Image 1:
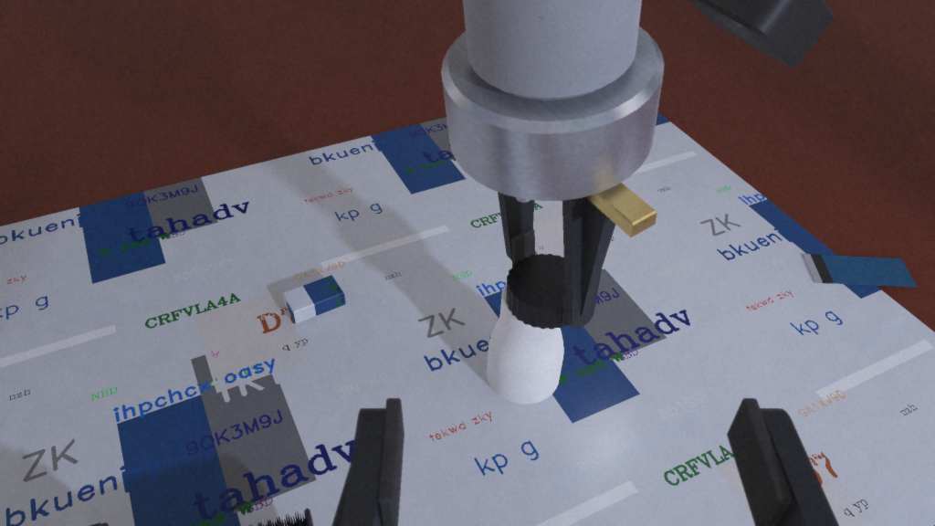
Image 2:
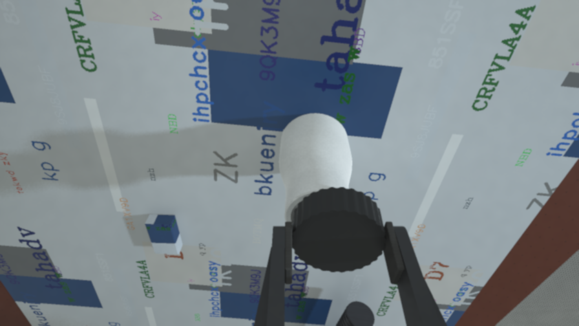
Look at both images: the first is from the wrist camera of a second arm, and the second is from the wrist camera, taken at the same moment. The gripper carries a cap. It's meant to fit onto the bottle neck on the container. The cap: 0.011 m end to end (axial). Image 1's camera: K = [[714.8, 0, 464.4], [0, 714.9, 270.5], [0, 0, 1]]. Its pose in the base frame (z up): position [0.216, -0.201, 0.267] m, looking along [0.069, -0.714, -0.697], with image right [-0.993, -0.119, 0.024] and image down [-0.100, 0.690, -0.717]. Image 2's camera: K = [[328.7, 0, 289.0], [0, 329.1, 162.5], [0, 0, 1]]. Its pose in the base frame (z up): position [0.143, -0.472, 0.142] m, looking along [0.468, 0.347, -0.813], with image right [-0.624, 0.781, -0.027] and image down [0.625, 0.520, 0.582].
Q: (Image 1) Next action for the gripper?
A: Tilt the cap's back end 2° right, pivoting on its leading end. Shift the cap 5.3 mm left and 3.8 mm away from the camera. Then guide it straight on.

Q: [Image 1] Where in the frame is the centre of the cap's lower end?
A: (545, 300)

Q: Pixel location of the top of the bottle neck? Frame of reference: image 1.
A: (533, 295)

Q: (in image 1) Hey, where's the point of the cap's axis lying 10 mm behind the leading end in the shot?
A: (547, 282)

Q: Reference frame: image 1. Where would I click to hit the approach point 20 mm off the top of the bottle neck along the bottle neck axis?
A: (537, 261)

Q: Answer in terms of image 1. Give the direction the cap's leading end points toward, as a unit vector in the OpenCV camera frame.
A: [0.01, 0.74, 0.68]

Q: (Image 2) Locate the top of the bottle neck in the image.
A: (318, 217)

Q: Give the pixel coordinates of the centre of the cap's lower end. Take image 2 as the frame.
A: (336, 220)

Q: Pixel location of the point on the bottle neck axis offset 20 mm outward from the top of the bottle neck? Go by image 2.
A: (321, 261)

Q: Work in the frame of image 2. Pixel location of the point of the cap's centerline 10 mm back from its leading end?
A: (337, 241)

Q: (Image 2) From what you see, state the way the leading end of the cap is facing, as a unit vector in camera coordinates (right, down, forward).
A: [0.07, -0.59, 0.80]

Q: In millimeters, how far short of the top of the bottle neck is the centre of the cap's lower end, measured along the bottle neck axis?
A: 2.5 mm

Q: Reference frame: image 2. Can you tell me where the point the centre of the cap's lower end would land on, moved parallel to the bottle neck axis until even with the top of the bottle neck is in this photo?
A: (335, 215)

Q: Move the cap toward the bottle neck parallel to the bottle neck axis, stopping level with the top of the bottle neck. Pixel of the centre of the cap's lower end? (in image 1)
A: (544, 304)

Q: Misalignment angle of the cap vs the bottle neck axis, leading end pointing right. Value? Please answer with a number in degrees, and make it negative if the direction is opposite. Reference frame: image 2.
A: 3
